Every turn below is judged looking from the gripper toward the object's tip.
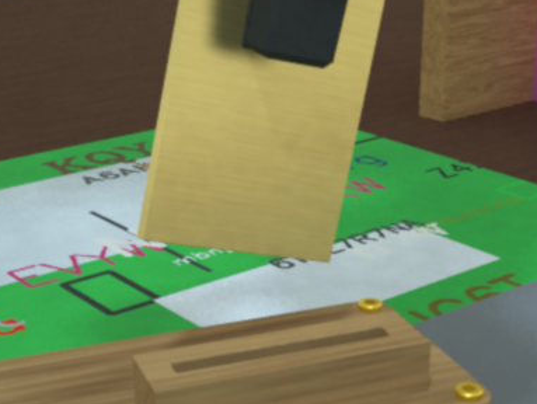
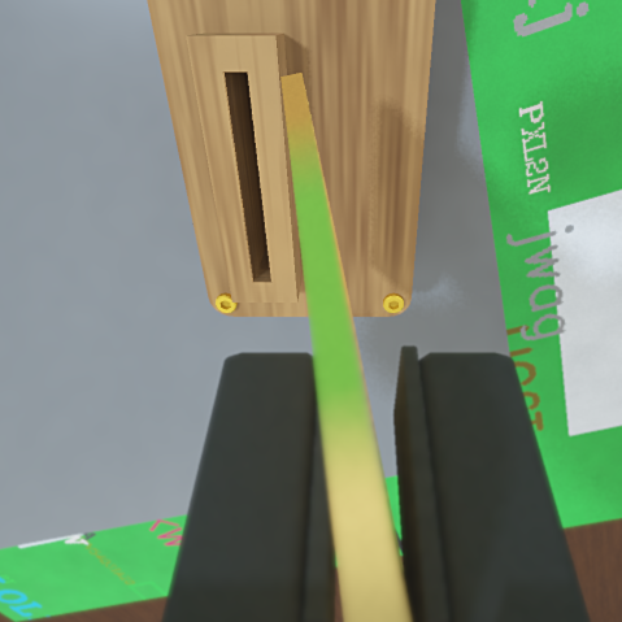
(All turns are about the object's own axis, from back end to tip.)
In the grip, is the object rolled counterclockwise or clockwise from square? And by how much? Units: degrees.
counterclockwise, 7.5°
